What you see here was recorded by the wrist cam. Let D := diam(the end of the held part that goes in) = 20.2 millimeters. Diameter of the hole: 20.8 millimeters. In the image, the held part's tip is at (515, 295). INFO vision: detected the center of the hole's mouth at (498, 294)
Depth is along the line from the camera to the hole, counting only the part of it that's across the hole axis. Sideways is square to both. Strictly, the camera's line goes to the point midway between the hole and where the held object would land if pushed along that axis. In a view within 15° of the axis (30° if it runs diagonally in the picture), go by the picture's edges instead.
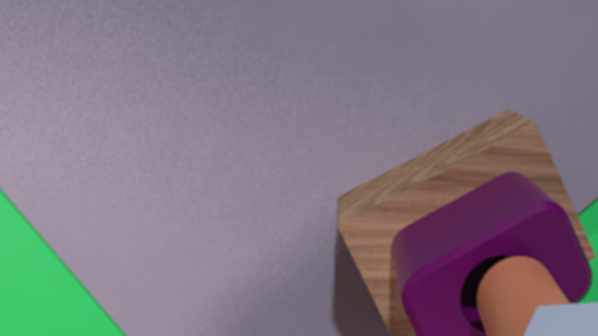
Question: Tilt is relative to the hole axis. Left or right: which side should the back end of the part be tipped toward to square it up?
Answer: Right
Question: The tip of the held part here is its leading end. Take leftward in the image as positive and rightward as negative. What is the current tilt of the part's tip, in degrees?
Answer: -2°
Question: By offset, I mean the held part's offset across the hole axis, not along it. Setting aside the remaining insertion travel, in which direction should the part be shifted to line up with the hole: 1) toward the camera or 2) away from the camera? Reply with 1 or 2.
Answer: 2
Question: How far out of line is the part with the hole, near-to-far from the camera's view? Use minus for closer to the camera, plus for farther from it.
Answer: -0.9 mm
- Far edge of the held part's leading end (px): (535, 327)
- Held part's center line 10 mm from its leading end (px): (524, 311)
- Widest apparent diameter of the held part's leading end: 82 px
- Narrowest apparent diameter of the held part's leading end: 72 px
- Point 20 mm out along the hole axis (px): (516, 324)
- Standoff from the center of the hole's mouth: 9.1 mm
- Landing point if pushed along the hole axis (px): (507, 283)
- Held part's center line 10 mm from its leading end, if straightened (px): (525, 311)
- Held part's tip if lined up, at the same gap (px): (506, 307)
